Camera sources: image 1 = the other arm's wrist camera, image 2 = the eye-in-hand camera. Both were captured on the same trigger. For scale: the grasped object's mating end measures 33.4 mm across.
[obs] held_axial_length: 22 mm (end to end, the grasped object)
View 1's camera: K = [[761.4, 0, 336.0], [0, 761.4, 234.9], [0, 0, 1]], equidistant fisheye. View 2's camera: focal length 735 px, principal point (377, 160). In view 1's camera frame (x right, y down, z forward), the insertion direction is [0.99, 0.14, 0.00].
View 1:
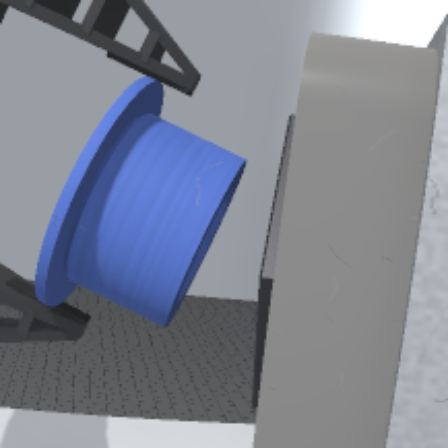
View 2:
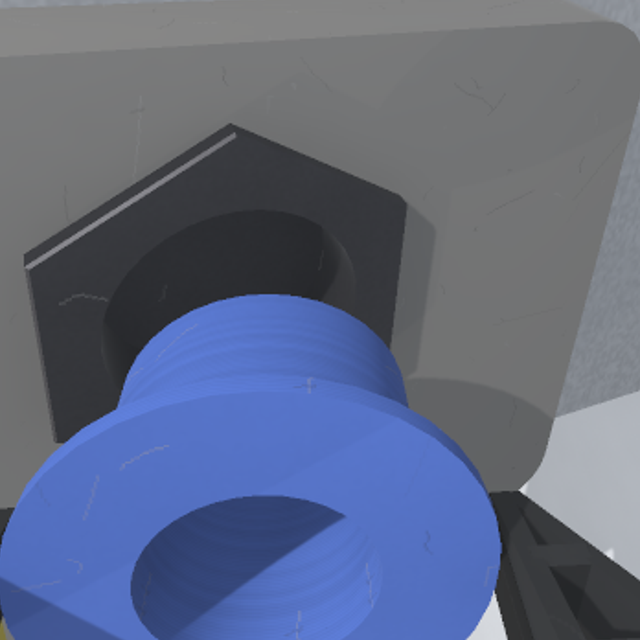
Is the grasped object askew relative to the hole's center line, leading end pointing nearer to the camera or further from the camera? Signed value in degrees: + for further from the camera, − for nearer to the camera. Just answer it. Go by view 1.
6
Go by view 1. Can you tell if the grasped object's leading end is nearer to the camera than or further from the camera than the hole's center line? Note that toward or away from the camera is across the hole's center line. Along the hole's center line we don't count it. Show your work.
View 1: leading end at (206, 243), hole at (277, 255)
View 2: leading end at (266, 412), hole at (237, 321)
Let g be the gap along the axis, d the offset away from view 1's camera, and s the offset downward in view 1
s ≈ -0.3 mm
In view 1 it looks 12.9 mm out along the axis: 1.0 g - 0.08 d = 12.9
In view 2 it looks 11.2 mm out along the axis: 0.67 g + 0.73 d + 0.13 s = 11.2
Solving: g = 13.2 mm, d = 3.3 mm
Final answer: Further
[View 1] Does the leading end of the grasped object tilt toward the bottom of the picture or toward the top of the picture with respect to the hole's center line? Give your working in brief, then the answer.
Leading end at (206, 243)
20 mm back along its center line: (107, 195)
If it were straight, that would be at (100, 228)
The difference has a component of 33.6 px toward the top of the picture
At about 5.51 px/mm, that's 33.6 / 5.51 = 6.1 mm
Its rear end leans asin(6.1 / 20) = 18° that way, so its leading end points toward the bottom of the picture
Final answer: Down
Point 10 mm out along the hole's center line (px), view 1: (220, 247)
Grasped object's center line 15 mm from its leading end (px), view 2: (262, 519)
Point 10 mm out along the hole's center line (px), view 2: (258, 373)
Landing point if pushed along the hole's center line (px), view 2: (237, 340)
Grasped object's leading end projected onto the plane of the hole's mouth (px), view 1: (278, 254)
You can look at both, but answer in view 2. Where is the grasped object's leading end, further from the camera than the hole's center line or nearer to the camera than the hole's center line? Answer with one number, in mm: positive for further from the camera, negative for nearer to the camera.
3.2
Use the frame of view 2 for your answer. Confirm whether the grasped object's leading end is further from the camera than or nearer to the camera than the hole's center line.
Further
